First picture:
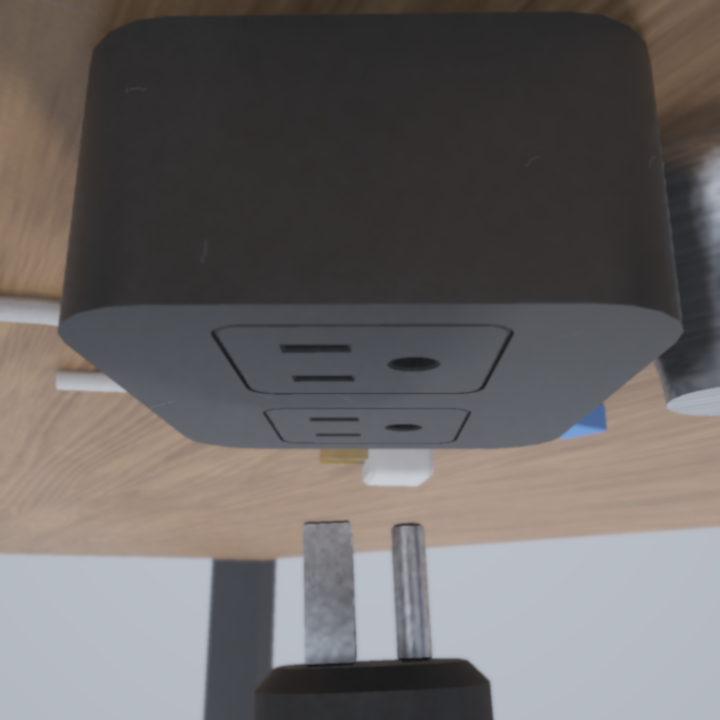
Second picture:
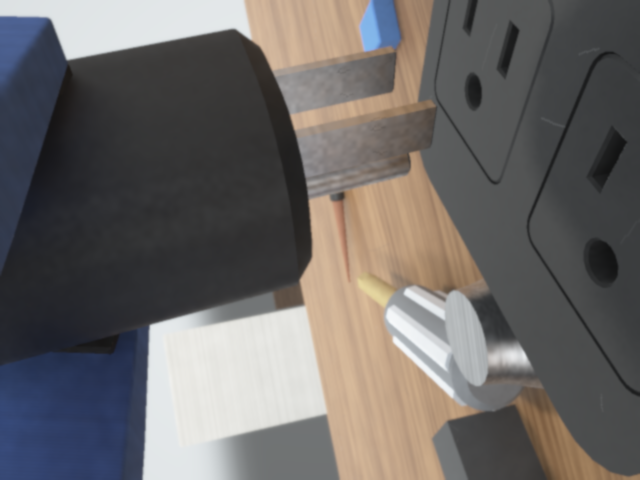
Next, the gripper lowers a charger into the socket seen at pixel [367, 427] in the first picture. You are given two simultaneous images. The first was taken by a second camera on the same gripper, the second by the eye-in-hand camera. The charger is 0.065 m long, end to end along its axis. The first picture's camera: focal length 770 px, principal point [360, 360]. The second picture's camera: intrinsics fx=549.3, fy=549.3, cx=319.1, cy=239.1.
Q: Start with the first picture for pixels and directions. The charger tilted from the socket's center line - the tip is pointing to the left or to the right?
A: left
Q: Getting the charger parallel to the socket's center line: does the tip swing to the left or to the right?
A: right
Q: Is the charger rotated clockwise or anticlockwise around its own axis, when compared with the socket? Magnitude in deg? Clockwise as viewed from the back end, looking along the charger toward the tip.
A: 0°
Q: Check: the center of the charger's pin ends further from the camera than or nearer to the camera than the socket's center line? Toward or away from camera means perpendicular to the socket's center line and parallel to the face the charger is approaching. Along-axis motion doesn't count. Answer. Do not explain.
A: nearer
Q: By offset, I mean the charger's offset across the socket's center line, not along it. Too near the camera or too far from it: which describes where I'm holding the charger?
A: Too near the camera.
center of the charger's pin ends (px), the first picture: [365, 526]
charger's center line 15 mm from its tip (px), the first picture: [370, 639]
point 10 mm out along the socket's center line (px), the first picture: [367, 488]
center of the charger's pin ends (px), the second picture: [409, 126]
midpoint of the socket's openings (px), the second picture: [480, 59]
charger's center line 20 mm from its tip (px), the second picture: [268, 159]
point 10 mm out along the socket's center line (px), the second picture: [421, 67]
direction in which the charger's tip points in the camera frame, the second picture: [0.96, -0.25, 0.16]
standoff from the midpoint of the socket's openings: 17 mm
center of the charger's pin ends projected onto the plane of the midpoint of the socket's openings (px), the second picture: [521, 109]
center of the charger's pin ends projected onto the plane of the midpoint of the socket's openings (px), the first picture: [365, 409]
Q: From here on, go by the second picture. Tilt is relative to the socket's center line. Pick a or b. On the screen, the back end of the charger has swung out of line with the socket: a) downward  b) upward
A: a
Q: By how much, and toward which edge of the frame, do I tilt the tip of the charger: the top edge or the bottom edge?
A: 4° toward the bottom edge
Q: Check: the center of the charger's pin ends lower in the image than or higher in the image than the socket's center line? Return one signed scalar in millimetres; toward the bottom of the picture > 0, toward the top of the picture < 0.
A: +8
